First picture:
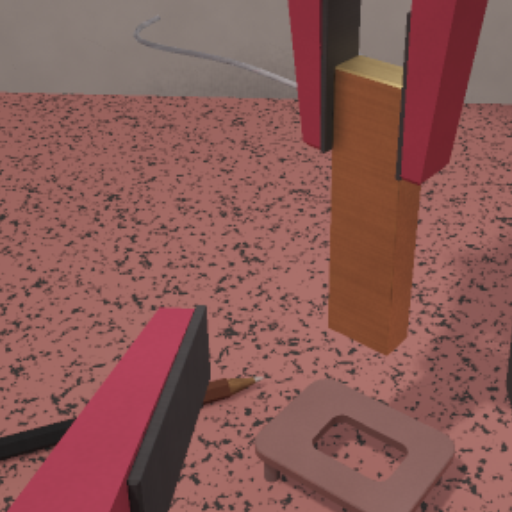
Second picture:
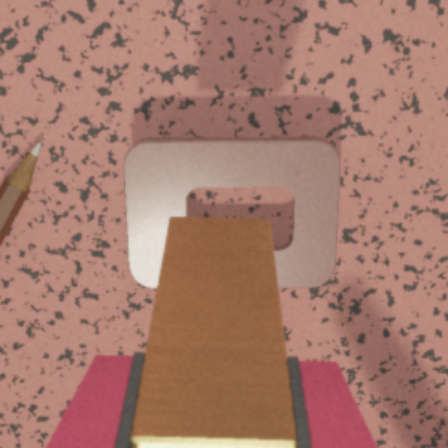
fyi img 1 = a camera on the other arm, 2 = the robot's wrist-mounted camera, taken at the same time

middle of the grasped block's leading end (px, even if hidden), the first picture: (367, 333)
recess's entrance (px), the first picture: (359, 446)
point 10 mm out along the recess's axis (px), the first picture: (361, 422)
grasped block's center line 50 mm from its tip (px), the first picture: (376, 177)
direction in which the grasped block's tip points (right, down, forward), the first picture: [-0.04, 0.84, 0.54]
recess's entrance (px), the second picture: (240, 219)
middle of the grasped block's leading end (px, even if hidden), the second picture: (219, 241)
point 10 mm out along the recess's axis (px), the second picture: (240, 234)
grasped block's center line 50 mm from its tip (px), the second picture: (215, 362)
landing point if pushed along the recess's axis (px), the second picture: (220, 186)
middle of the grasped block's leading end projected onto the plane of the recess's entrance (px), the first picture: (362, 423)
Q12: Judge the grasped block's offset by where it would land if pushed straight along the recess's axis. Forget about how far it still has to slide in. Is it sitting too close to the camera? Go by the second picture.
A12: Yes
